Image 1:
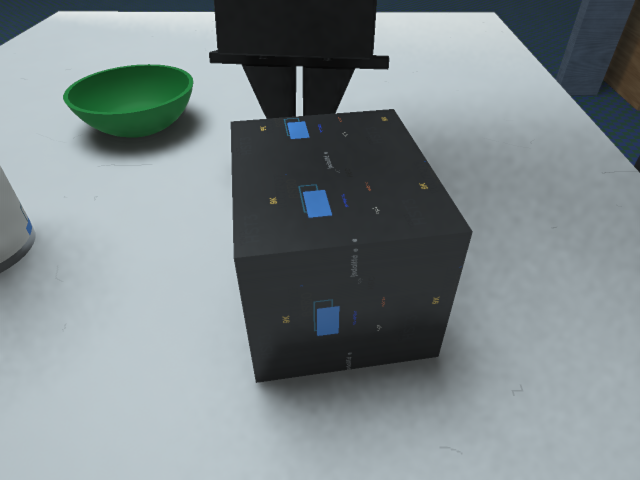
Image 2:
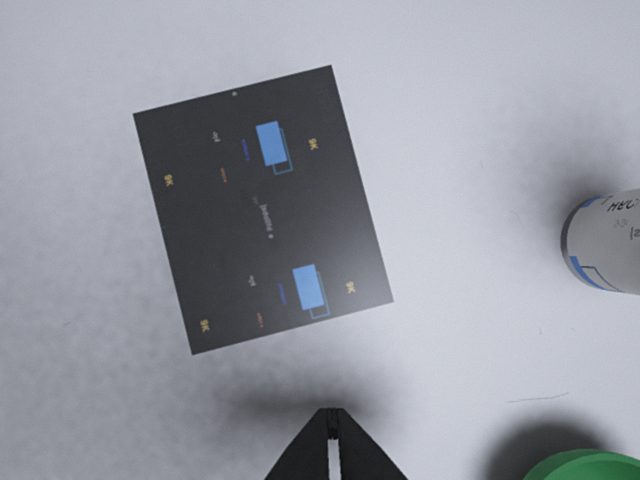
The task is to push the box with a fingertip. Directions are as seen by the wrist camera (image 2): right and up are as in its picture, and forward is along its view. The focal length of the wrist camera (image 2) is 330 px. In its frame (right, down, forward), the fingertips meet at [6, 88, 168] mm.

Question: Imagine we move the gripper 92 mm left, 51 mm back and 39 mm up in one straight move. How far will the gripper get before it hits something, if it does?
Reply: All the way

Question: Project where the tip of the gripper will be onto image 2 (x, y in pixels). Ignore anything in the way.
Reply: [77, 376]

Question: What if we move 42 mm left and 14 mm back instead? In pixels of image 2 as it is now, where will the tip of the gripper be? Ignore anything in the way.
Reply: [242, 428]

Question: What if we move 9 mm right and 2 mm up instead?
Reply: [349, 407]
